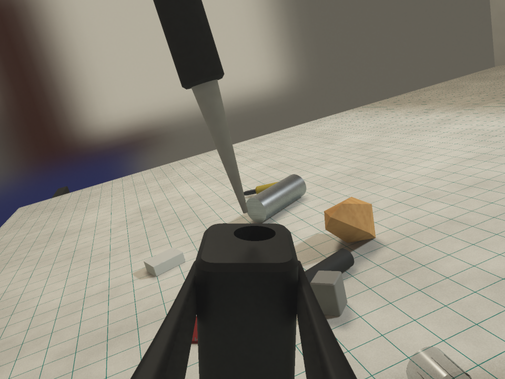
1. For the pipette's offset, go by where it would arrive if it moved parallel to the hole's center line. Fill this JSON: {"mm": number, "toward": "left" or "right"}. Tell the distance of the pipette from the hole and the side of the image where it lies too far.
{"mm": 3.2, "toward": "left"}
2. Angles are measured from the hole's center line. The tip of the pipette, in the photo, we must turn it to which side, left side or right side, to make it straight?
left
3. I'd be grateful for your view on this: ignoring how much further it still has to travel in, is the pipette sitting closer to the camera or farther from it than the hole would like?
closer
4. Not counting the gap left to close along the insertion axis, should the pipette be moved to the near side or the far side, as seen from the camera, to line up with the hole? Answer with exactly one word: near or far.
far
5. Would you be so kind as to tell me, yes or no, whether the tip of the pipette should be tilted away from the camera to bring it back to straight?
Yes
